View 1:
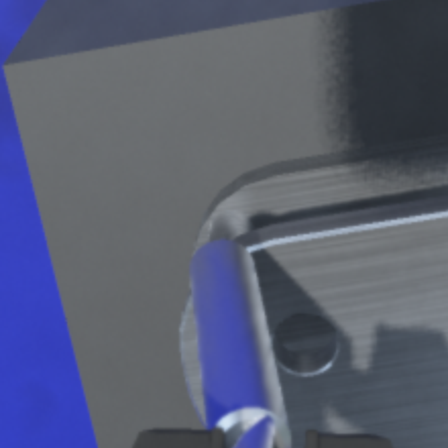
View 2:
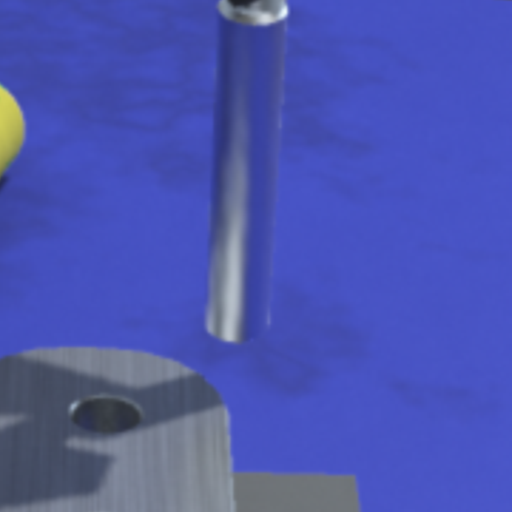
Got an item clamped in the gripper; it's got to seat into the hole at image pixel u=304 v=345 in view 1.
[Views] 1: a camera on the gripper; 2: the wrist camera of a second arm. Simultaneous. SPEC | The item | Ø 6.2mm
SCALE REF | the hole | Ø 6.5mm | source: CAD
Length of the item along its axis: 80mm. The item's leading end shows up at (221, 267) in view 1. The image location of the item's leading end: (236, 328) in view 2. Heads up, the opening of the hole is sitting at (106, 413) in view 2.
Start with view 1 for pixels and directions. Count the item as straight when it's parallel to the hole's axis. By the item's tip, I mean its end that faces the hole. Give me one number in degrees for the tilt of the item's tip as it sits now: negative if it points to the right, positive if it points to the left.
+6°
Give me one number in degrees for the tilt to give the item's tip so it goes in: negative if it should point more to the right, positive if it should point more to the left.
-6°
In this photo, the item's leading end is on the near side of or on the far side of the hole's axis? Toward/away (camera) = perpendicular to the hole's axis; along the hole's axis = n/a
near side
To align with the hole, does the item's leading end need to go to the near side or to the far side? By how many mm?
10.5 mm to the far side
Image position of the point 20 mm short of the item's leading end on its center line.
(236, 357)
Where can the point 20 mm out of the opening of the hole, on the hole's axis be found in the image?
(304, 438)
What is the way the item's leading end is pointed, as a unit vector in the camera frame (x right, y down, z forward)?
[-0.11, -0.36, 0.93]
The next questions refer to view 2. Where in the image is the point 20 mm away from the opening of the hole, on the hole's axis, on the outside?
(114, 226)
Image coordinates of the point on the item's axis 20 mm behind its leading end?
(245, 152)
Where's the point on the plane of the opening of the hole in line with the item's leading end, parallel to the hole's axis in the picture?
(233, 385)
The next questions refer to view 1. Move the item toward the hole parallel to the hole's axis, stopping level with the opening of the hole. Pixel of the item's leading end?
(224, 243)
